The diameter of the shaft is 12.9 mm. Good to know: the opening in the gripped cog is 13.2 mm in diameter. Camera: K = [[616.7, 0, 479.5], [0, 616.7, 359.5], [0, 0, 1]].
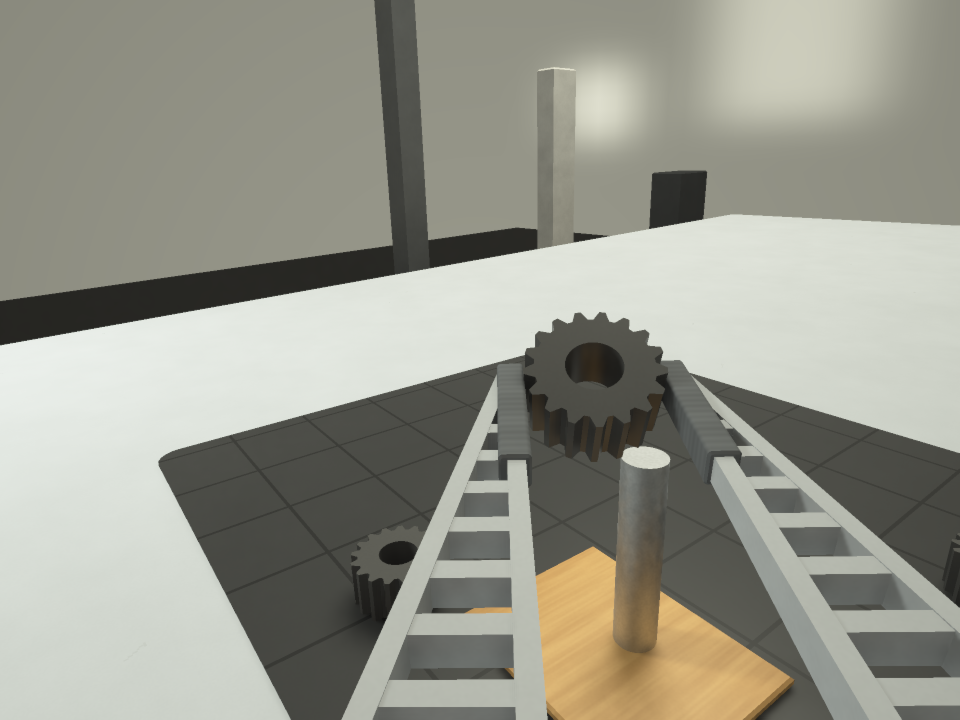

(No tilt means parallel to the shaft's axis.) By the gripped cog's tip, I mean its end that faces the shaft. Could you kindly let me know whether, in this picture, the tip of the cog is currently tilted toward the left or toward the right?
The tip is tilted toward the left.
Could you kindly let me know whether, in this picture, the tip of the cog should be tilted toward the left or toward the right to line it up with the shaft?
The tip should be tilted toward the right.
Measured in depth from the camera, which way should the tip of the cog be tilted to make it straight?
Toward the camera
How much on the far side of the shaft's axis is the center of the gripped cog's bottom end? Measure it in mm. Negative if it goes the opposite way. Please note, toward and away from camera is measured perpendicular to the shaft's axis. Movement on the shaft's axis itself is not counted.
-14.0
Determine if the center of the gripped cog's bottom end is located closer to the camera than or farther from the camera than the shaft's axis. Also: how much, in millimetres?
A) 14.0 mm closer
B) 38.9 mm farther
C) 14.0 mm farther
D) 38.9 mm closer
A
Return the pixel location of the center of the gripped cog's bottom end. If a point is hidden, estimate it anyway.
(589, 403)
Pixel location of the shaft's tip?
(645, 457)
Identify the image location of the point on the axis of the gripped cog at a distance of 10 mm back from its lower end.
(592, 379)
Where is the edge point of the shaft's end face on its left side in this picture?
(620, 455)
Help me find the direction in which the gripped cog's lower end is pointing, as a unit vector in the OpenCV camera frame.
[0.07, 0.60, 0.79]
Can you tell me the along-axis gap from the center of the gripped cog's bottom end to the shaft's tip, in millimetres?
20.6
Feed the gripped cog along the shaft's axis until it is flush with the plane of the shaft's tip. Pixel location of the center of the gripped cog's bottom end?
(587, 478)
